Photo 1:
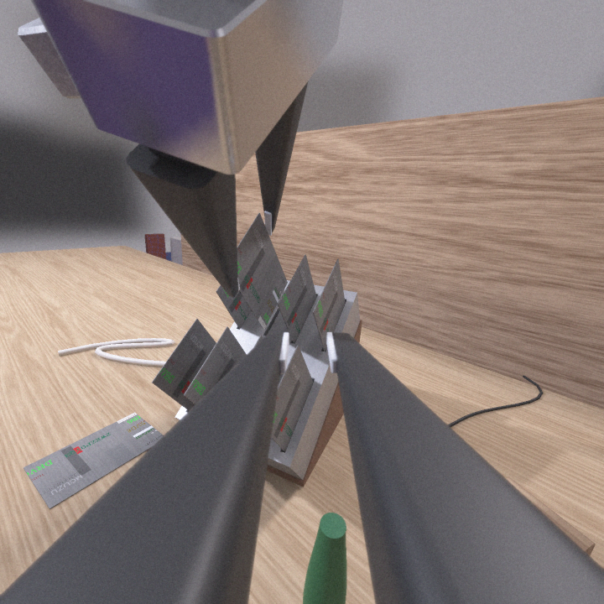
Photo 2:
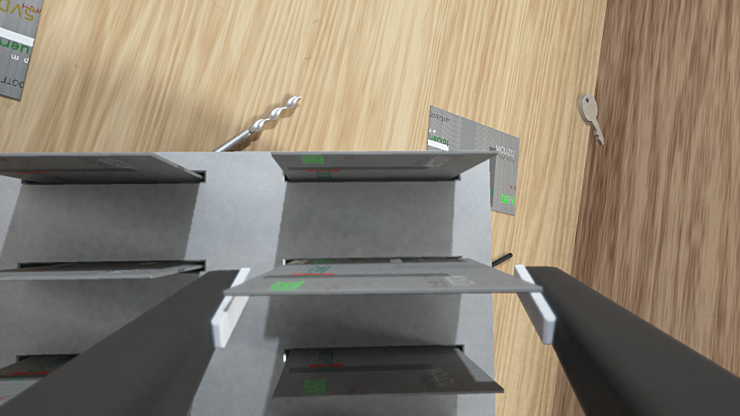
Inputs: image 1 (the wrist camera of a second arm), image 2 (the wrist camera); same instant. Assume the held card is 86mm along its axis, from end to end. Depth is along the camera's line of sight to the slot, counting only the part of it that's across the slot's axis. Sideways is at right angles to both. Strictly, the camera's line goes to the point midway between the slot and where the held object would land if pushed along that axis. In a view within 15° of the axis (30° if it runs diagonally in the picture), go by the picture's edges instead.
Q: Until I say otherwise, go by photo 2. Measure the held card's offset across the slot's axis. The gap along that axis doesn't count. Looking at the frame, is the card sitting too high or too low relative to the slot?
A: Too high
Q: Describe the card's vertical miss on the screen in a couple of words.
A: Too far up
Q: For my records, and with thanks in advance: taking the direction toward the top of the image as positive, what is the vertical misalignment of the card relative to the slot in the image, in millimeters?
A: +1 mm
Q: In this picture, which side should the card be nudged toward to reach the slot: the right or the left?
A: It should be nudged toward the left.
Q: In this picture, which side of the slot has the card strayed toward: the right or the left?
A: It has strayed toward the right.
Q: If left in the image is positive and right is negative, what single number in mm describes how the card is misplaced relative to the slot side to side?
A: -2 mm
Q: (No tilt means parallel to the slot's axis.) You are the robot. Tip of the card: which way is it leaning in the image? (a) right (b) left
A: a
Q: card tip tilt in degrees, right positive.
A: 4
